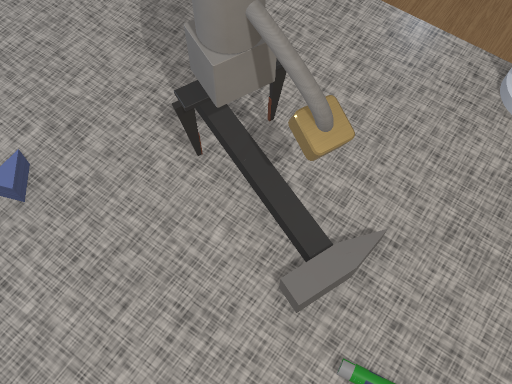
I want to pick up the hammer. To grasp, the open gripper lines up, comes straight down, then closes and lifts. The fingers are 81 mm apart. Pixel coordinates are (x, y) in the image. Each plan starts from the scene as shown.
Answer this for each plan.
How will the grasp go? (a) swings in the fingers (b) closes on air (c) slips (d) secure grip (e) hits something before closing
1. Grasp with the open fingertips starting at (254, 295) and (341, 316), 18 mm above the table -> c
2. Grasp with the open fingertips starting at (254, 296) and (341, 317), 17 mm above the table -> c
